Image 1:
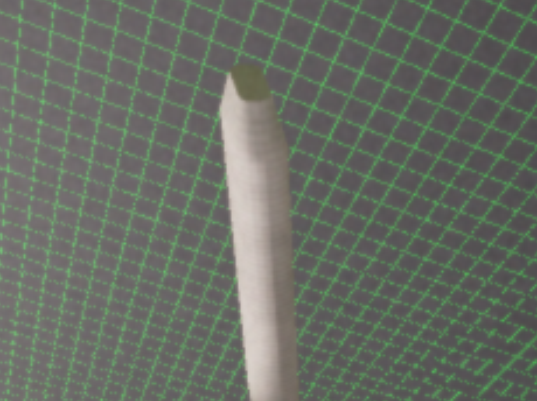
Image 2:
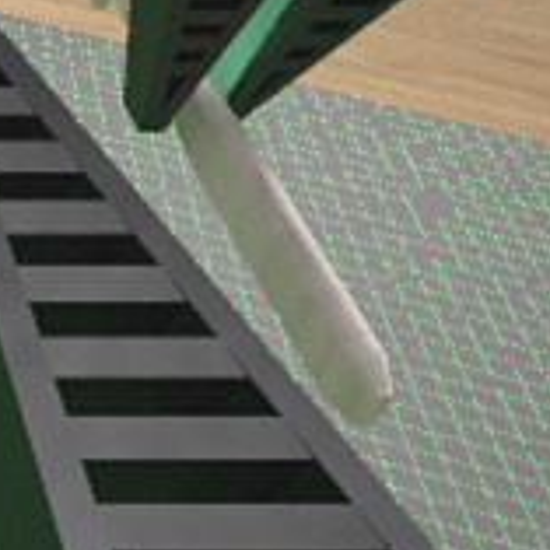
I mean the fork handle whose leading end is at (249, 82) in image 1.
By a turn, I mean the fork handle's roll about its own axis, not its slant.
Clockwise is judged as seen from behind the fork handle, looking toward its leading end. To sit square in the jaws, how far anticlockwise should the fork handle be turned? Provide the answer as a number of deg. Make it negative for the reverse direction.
+13
